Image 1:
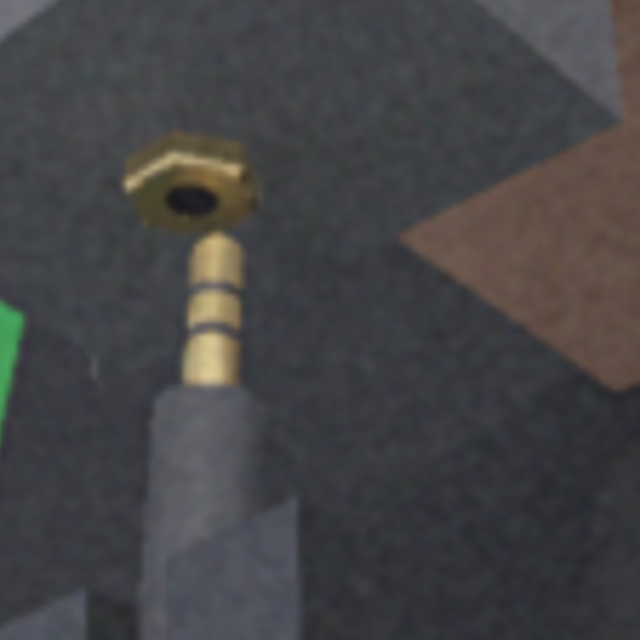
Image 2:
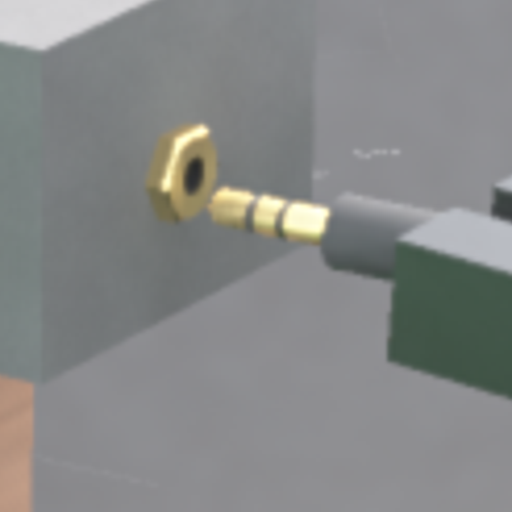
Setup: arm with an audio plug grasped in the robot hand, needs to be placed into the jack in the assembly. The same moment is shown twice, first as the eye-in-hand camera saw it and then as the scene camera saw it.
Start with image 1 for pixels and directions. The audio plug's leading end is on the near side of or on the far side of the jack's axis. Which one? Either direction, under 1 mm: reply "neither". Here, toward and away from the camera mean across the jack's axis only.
Far side
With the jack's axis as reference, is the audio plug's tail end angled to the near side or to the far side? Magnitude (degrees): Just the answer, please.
Near side, 1°
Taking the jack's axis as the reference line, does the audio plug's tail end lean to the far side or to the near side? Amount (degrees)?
Near side, 1°
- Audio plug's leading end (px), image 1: (218, 246)
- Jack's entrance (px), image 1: (192, 200)
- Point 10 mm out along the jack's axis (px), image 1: (185, 315)
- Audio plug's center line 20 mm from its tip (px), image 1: (205, 489)
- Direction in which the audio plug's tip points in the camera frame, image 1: [0.05, -0.91, 0.42]
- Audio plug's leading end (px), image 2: (217, 206)
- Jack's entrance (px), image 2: (193, 176)
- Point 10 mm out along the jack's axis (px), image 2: (280, 195)
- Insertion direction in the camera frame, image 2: [-0.80, -0.21, 0.57]
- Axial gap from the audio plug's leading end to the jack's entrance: 2.7 mm
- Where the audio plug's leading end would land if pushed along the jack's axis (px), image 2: (193, 201)
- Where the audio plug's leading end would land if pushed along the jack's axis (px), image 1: (219, 216)
